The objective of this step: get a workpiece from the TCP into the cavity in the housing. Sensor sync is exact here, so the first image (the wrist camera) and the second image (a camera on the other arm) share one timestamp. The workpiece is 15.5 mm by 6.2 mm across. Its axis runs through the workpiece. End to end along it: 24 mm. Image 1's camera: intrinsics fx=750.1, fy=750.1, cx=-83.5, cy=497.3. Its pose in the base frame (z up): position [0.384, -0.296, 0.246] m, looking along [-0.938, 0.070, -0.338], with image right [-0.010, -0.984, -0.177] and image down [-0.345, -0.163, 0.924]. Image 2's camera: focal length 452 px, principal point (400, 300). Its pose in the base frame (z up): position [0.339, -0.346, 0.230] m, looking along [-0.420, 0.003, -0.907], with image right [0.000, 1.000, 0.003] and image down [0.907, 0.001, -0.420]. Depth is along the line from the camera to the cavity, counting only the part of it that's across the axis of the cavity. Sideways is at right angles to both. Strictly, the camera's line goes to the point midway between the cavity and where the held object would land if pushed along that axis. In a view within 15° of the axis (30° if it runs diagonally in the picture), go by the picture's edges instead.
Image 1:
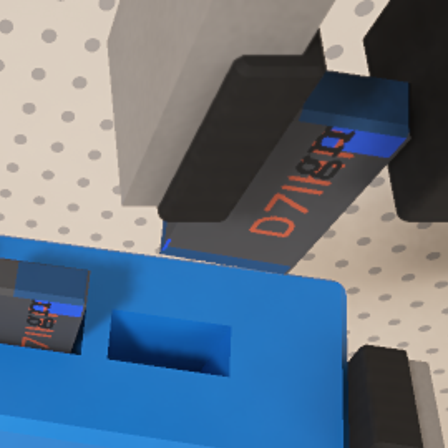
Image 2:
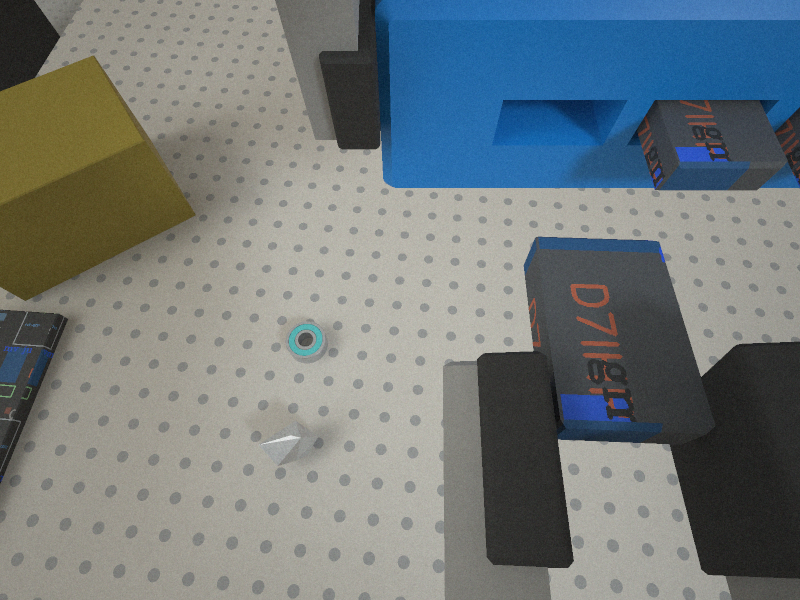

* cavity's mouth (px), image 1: (169, 342)
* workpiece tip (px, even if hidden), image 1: (222, 245)
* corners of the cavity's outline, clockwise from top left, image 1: (112, 309), (231, 326), (229, 377), (106, 359)
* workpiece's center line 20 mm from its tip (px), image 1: (306, 127)
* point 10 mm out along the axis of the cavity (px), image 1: (191, 304)
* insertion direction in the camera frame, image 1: [0.01, 0.34, 0.94]
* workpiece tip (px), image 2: (587, 249)
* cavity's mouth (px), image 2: (555, 124)
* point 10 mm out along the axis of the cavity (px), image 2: (565, 174)
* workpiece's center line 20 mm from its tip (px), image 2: (617, 395)
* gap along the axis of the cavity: 23.2 mm
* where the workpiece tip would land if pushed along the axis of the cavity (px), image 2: (560, 120)
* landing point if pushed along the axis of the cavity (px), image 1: (165, 345)
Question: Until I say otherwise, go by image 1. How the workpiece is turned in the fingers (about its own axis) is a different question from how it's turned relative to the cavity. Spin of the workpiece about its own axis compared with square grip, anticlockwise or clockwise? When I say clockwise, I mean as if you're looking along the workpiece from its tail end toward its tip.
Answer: clockwise
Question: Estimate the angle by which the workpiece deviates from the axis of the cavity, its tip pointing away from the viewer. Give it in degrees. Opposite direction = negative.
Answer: 4
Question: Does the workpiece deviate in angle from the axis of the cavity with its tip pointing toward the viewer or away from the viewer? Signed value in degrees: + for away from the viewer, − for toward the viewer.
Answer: 4
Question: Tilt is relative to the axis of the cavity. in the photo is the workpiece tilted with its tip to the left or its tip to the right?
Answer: left
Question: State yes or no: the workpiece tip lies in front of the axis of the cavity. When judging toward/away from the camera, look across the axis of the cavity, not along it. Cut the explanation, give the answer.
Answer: yes
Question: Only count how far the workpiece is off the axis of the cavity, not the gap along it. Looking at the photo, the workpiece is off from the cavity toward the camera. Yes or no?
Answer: Yes
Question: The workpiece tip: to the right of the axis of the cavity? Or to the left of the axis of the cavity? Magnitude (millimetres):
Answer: left, 0.3 mm
